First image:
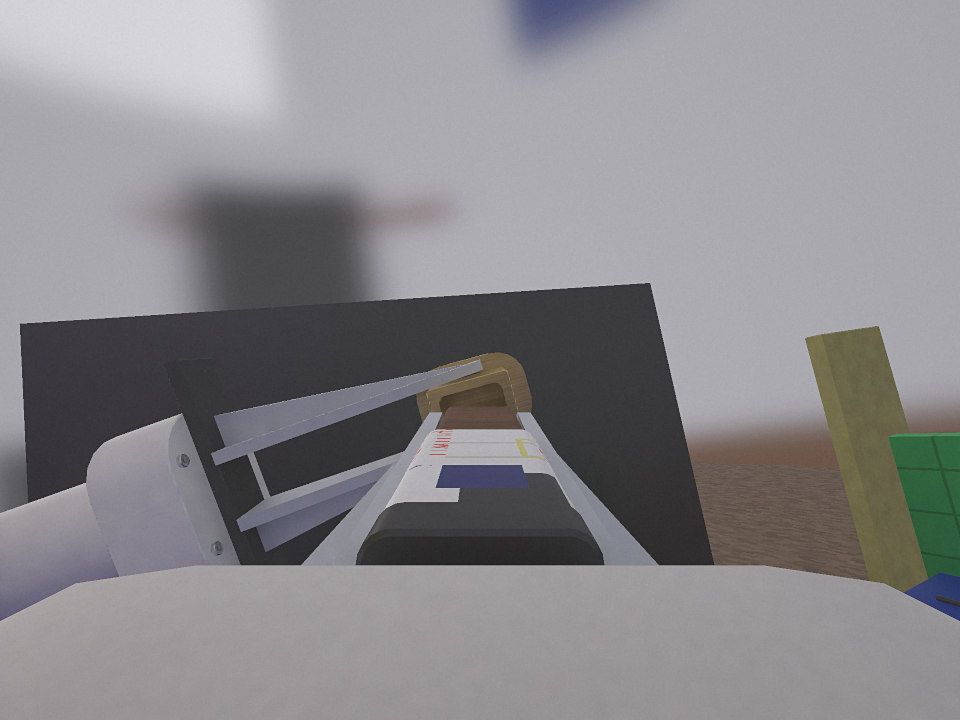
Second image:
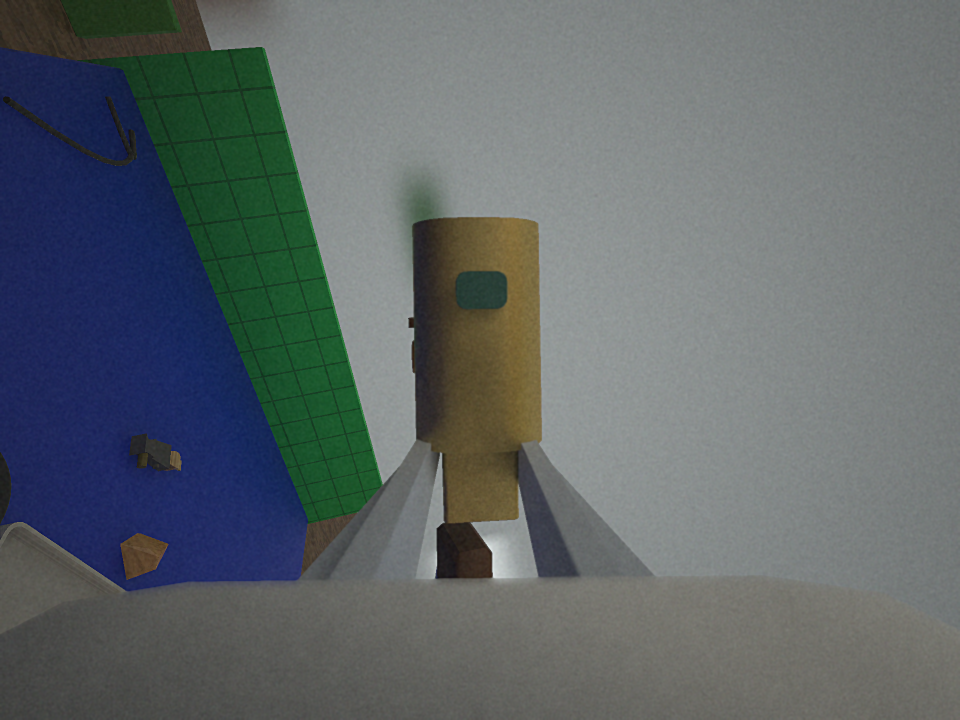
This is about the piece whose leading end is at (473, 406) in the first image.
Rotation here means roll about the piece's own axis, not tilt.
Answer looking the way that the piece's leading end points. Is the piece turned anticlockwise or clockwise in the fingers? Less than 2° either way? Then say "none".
Anticlockwise

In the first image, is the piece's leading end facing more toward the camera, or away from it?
Toward

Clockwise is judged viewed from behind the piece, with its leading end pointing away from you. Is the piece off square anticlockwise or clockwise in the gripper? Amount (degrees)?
4.4° anticlockwise

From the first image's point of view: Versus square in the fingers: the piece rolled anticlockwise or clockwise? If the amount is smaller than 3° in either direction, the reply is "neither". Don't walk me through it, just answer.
Clockwise
